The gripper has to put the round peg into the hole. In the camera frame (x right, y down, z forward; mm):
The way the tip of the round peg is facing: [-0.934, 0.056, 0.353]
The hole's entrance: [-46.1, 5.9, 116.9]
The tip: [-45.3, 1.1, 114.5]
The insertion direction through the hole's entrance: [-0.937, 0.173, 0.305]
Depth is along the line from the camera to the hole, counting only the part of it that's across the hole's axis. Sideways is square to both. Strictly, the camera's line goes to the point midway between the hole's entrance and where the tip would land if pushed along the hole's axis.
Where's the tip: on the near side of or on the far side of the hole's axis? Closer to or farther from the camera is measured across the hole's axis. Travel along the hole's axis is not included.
Near side
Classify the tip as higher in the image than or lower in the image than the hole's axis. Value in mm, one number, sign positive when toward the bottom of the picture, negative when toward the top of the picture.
-5
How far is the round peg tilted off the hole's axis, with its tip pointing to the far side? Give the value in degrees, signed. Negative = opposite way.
3
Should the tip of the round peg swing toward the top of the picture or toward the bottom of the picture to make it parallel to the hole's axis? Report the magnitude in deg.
6° down
